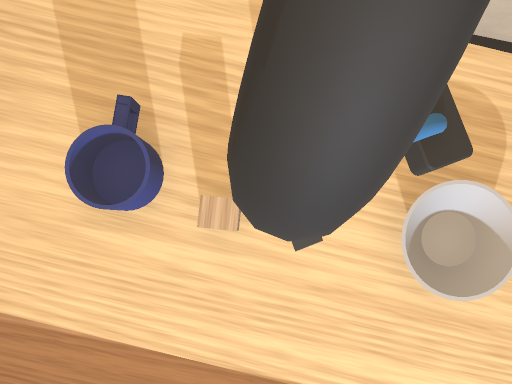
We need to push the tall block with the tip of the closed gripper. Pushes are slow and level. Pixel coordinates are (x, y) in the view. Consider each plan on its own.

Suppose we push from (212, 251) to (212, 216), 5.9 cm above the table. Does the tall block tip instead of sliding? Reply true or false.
true

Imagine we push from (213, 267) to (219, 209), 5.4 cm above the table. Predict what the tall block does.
It starts to tip over.
